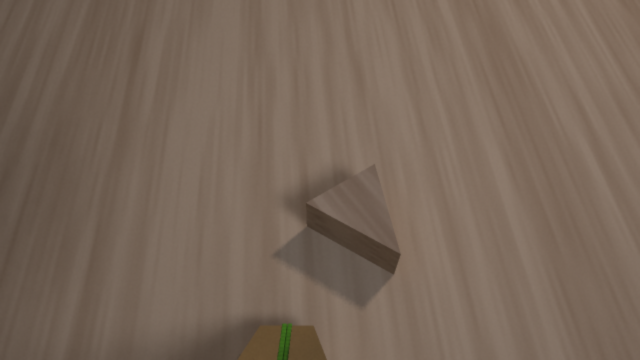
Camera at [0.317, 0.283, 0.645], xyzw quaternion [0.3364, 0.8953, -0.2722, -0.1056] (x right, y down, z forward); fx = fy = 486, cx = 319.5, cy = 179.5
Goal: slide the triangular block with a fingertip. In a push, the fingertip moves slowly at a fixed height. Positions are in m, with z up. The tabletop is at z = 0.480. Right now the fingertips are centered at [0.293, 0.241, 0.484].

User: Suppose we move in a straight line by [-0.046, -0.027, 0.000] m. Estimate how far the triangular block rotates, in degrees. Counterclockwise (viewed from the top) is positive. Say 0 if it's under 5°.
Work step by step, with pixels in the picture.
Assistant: The push goes from [287, 336] to [335, 204].
In the picture, it goes mostly up.
The center of mass is at [358, 217]. Projected to the push's height, it's at [357, 223].
The push's line passes left of the center of mass.
Pushing up, left of the center of mass, turns it clockwise.
Answer: -39
